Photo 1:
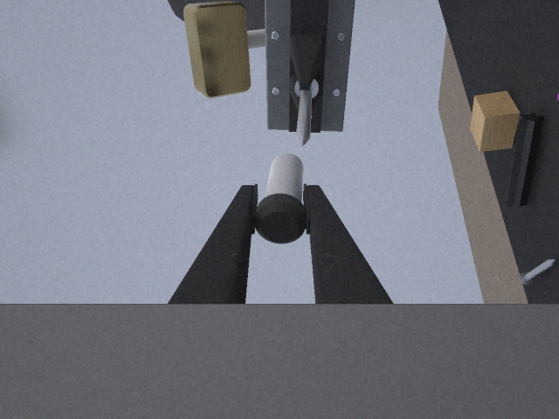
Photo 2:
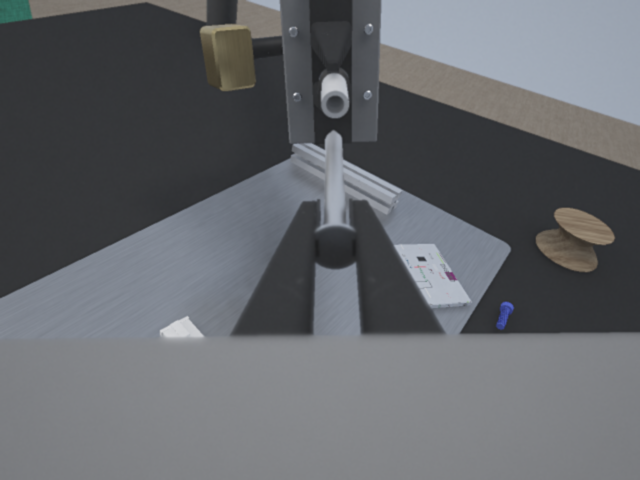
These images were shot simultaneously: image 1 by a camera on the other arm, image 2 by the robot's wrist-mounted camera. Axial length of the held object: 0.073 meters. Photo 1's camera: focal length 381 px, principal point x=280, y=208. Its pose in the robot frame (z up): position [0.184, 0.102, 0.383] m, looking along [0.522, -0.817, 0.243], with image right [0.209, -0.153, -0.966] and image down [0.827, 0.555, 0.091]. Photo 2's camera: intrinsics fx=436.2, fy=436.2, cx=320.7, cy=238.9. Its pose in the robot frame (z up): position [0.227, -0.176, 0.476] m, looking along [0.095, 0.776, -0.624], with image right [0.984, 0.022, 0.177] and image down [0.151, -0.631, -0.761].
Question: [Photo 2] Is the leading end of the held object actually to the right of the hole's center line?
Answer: no
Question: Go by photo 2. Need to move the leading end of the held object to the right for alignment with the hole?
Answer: yes
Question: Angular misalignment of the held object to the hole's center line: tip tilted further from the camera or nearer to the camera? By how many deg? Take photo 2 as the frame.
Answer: 0°
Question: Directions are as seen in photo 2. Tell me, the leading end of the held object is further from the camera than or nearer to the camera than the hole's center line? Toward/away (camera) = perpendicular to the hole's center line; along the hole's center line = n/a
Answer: further
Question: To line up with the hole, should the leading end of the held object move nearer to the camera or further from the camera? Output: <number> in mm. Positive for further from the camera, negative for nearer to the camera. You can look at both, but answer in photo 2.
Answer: -5
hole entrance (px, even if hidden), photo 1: x=287, y=167
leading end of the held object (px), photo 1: x=302, y=145
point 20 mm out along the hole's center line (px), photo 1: x=290, y=143
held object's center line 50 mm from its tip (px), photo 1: x=305, y=101
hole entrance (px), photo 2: x=335, y=104
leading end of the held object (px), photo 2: x=333, y=131
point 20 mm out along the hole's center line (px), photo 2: x=336, y=122
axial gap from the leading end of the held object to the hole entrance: 17 mm
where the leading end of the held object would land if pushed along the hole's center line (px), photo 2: x=332, y=116
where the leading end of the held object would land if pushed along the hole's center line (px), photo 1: x=301, y=165
